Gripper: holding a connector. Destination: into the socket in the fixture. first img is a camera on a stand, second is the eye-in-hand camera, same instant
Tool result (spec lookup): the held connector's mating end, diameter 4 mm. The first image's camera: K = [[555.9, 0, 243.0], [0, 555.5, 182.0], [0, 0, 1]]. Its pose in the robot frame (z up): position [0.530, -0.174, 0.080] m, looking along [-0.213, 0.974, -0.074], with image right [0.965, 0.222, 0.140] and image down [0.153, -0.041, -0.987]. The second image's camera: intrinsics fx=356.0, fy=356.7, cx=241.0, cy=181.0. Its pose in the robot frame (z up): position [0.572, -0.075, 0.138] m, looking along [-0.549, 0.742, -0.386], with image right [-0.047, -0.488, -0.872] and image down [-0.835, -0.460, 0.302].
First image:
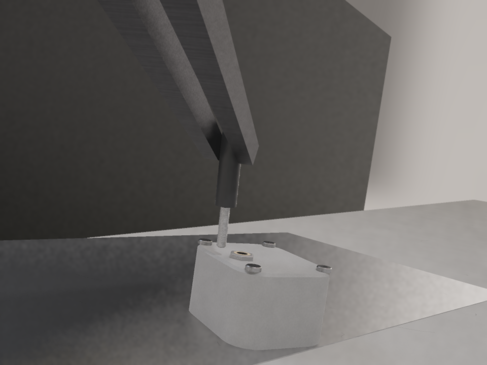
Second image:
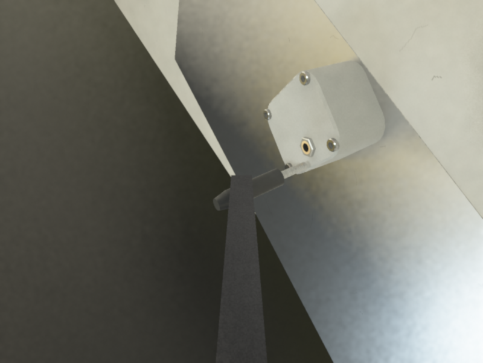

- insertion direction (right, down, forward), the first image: [-0.14, 0.99, 0.07]
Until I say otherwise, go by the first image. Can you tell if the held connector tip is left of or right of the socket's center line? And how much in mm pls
left, 9.2 mm
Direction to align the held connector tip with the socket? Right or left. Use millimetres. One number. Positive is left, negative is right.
-9.2
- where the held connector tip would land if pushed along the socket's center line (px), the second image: (307, 164)
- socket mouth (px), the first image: (242, 253)
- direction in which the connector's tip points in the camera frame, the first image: [-0.11, 0.98, 0.16]
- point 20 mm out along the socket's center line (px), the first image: (248, 206)
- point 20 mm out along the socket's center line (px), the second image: (273, 158)
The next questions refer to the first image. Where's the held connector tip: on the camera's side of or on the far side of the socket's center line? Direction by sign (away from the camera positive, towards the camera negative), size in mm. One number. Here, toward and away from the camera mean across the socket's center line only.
-0.4
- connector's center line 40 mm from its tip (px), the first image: (231, 153)
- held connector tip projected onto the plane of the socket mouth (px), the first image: (220, 250)
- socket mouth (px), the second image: (305, 147)
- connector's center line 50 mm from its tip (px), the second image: (225, 200)
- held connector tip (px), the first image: (221, 247)
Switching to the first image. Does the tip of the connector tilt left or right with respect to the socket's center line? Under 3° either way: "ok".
ok
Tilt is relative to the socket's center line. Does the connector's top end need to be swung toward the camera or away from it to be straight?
The top end needs to be swung away from the camera.
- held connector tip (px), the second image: (305, 165)
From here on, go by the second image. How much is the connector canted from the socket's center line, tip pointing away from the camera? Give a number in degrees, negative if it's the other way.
4
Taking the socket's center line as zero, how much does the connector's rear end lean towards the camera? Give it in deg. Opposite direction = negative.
4
